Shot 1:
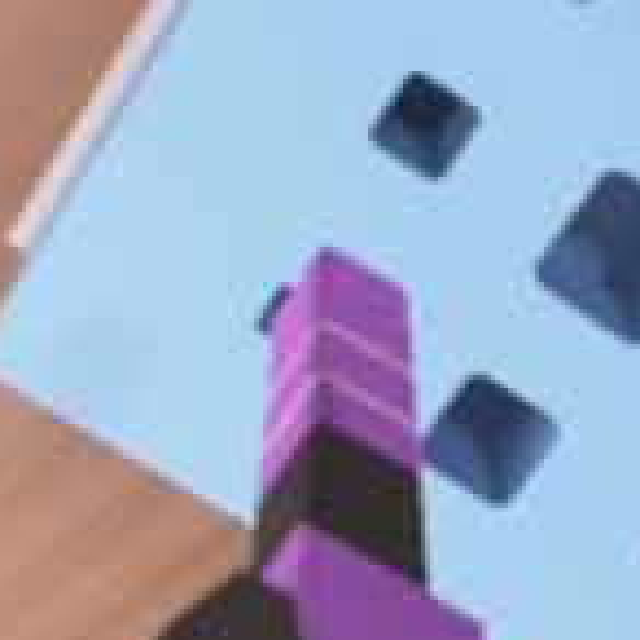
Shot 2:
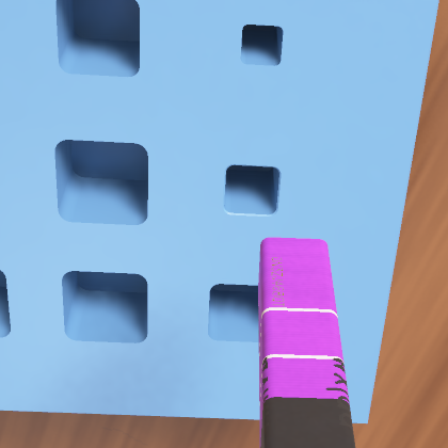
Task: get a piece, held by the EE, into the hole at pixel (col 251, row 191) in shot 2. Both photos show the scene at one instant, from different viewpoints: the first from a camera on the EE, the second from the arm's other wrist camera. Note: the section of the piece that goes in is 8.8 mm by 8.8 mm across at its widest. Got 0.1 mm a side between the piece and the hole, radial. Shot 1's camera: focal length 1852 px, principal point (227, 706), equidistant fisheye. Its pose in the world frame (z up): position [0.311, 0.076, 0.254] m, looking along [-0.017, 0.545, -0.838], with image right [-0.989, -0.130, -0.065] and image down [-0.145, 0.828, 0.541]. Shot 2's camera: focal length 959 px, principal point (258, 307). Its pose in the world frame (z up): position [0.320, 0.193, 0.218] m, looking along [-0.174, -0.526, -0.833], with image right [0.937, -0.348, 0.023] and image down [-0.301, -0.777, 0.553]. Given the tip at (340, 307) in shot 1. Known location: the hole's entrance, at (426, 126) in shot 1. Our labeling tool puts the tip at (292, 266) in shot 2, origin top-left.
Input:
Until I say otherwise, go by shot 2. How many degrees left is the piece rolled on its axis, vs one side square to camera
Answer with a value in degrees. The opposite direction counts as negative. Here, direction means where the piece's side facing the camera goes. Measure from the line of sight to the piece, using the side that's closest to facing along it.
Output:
-7
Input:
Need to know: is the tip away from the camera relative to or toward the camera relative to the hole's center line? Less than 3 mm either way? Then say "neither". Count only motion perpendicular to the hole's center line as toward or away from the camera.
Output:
Toward
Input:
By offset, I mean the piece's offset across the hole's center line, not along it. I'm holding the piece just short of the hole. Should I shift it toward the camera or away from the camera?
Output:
I should shift it away from the camera.
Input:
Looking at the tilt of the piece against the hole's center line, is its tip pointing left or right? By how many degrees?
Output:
Right, 1°
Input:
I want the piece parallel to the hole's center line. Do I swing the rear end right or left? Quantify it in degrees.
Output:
Right, 1°
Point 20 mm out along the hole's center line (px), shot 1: (434, 182)
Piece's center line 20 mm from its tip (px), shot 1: (339, 409)
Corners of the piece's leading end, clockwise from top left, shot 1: (323, 238), (414, 292), (357, 374), (268, 323)
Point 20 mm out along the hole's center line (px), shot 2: (253, 250)
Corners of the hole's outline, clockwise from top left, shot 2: (226, 165), (280, 168), (276, 215), (223, 213)
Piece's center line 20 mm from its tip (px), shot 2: (298, 354)
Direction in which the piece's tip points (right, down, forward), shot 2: [-0.01, -0.54, 0.84]
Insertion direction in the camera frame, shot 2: [-0.02, -0.55, 0.83]
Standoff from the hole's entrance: 39.0 mm
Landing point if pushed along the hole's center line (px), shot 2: (280, 144)
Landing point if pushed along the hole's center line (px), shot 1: (344, 174)
